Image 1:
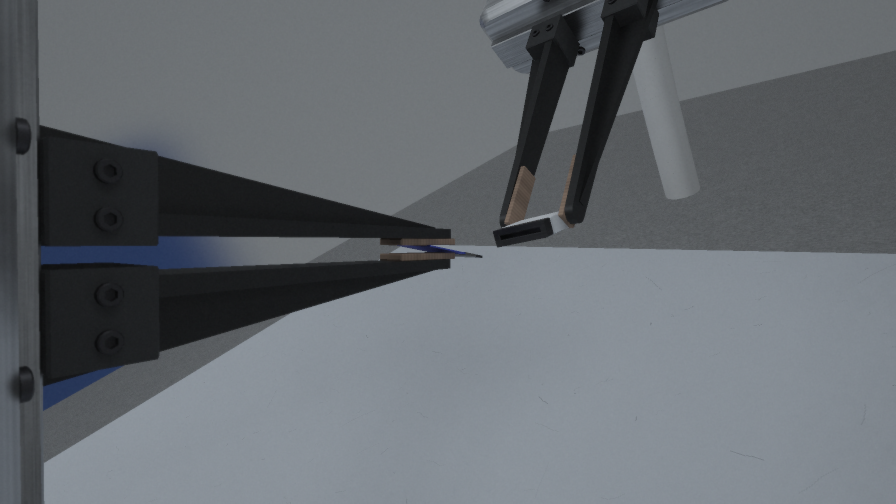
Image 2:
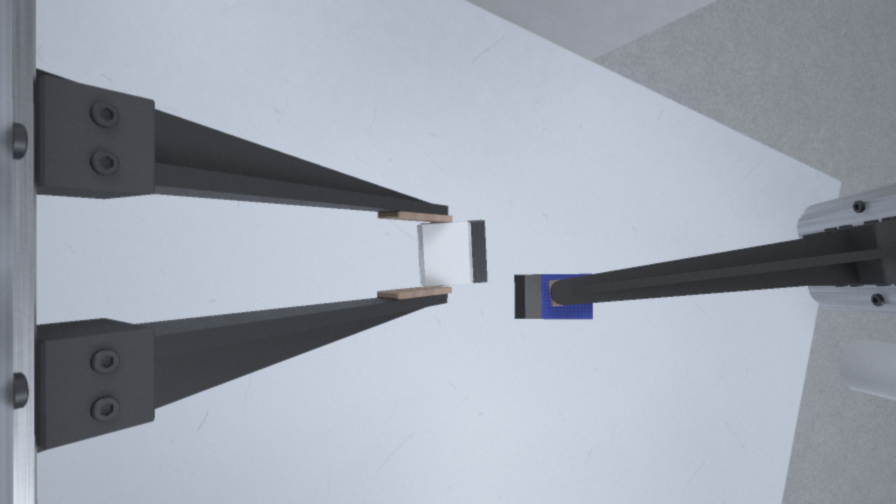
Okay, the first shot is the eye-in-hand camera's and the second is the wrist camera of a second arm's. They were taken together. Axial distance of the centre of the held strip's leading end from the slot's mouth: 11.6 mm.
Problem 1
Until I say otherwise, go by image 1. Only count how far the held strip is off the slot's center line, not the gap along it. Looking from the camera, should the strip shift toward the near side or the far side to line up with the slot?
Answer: Near side
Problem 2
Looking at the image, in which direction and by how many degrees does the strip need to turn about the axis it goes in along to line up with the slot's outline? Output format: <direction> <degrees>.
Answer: counterclockwise 11
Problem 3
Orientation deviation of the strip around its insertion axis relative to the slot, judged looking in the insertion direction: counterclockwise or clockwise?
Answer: clockwise
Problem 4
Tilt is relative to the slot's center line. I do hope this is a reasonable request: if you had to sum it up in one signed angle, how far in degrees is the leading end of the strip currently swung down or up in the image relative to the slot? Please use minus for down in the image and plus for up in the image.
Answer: -22°
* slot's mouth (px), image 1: (519, 234)
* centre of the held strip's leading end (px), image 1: (465, 256)
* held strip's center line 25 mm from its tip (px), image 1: (419, 246)
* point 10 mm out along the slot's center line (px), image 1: (505, 239)
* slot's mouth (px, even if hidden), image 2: (484, 250)
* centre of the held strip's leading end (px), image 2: (514, 296)
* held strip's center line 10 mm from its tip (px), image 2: (541, 296)
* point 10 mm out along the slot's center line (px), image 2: (510, 248)
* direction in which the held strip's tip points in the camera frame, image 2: [-0.98, 0.02, 0.22]
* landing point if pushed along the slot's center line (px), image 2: (484, 299)
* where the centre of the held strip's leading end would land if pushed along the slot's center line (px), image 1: (481, 249)
